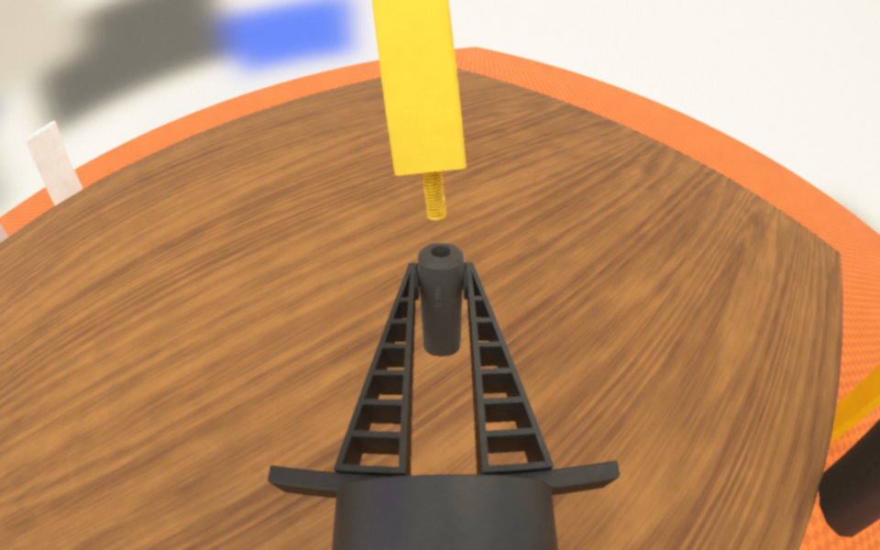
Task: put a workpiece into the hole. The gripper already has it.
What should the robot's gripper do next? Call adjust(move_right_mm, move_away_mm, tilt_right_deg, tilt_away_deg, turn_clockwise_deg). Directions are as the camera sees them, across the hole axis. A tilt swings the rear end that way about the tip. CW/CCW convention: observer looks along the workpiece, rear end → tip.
adjust(1.3, -1.8, 5, -7, 0)
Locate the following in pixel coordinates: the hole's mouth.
(440, 251)
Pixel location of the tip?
(437, 216)
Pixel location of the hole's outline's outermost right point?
(451, 251)
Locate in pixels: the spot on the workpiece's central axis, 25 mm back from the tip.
(430, 156)
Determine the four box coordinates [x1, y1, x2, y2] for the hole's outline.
[430, 245, 451, 257]
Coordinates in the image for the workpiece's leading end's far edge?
(437, 212)
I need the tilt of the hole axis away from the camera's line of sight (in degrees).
55
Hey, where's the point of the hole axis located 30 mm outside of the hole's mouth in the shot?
(439, 187)
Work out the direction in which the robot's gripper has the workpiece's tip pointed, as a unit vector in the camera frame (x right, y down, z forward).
[0.10, 0.85, 0.52]
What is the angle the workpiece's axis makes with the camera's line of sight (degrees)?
68
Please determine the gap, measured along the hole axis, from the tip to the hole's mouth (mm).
16
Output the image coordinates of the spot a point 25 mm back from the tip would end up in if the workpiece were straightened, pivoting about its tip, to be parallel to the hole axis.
(435, 158)
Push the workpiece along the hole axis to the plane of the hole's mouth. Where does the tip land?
(437, 249)
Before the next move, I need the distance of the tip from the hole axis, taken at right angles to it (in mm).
2
